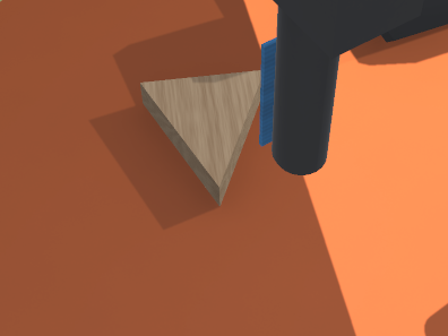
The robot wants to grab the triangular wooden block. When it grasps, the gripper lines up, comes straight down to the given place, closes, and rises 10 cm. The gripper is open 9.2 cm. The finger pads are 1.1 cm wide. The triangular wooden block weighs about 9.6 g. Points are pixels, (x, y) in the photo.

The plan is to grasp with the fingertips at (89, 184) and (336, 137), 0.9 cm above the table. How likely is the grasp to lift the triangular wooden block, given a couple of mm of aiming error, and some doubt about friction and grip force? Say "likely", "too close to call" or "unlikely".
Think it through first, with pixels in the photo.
Way in: clear.
The fingers overlap it by 0.3 cm from their tips.
Width at the pads: 1.7 cm
Once gripped, the pads press on it about 25° from head-on.
Weight: about 9.6 g
Center of mass: (208, 121), 2.1 cm horizontally from the middle of where it's gripped
The pads can hold that.
Answer: likely
